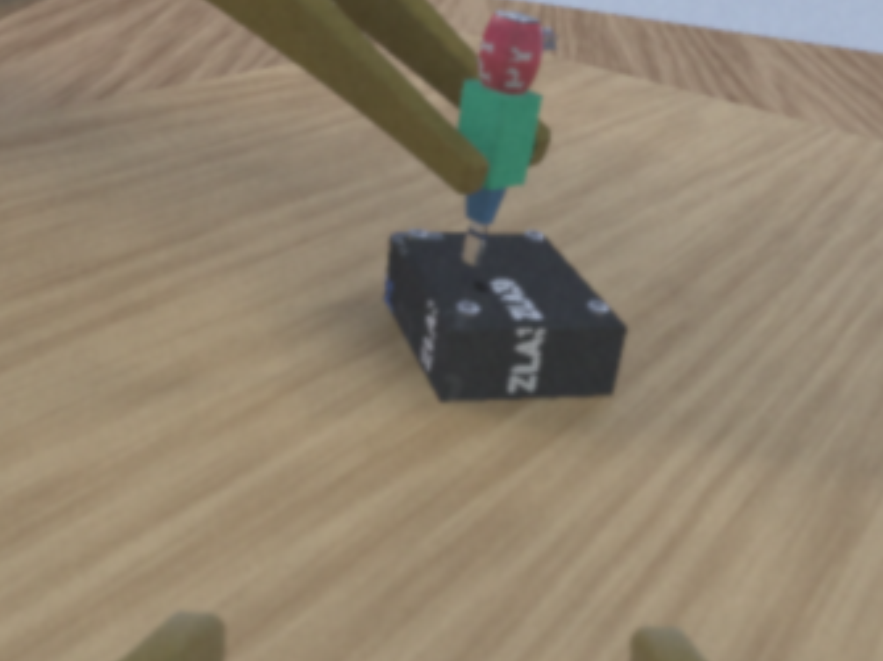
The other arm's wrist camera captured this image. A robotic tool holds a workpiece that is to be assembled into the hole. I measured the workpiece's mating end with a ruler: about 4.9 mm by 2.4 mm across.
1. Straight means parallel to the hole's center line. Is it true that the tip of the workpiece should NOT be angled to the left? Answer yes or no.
yes
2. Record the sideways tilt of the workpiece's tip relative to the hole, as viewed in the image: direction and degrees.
Left, 3°
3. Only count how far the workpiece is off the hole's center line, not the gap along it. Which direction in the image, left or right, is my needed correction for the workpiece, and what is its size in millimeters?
Right, 2.6 mm
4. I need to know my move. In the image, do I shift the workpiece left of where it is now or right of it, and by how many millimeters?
Right of it, 2.6 mm
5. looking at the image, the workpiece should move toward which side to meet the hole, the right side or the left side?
the right side
